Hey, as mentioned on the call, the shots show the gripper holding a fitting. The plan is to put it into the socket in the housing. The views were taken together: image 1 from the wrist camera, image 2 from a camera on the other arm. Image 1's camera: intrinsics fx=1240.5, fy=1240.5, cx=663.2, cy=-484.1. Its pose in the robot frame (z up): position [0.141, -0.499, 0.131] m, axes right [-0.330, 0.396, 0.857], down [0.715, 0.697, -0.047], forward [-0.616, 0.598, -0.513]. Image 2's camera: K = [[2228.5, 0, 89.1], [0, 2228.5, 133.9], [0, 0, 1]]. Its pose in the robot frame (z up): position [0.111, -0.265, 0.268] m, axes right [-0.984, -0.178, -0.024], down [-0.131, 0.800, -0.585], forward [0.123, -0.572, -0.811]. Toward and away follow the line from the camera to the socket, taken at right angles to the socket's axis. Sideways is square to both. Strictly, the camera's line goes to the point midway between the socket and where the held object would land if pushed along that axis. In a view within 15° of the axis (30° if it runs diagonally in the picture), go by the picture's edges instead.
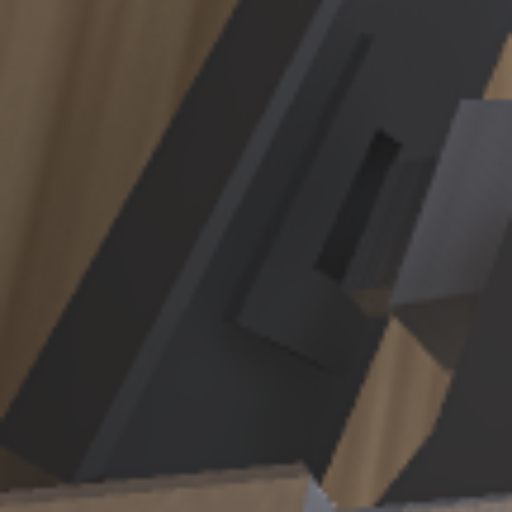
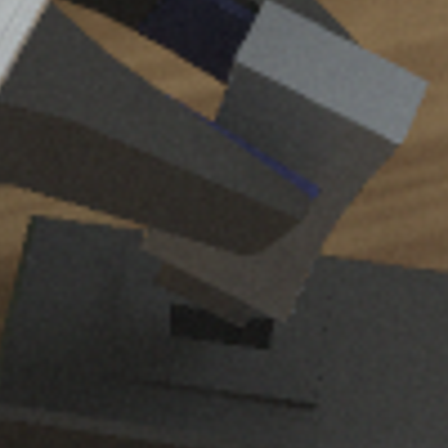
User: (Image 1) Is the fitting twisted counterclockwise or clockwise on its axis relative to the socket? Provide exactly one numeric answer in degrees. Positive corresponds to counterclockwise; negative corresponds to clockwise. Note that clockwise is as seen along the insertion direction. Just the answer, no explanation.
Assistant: -13
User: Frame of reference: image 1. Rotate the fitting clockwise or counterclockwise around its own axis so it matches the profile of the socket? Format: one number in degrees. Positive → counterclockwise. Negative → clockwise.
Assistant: +13
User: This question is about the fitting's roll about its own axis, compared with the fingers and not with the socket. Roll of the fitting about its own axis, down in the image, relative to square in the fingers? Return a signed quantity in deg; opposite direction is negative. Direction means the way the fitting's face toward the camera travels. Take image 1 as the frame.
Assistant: 0
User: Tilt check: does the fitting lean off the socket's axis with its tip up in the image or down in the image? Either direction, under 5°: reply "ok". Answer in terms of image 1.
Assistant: Down
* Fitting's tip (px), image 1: (377, 237)
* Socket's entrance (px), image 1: (359, 203)
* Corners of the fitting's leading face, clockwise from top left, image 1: (389, 166), (409, 190), (364, 312), (341, 288)
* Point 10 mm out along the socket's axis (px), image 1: (442, 230)
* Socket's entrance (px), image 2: (219, 326)
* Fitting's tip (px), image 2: (203, 294)
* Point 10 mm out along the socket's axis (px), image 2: (222, 280)
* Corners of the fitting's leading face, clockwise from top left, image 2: (166, 261), (250, 305), (240, 327), (155, 283)
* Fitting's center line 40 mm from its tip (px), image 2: (325, 84)
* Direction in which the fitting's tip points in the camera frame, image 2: [-0.27, 0.58, 0.77]
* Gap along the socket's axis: 4.5 mm
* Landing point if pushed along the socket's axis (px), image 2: (202, 314)
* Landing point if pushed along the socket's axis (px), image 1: (340, 224)
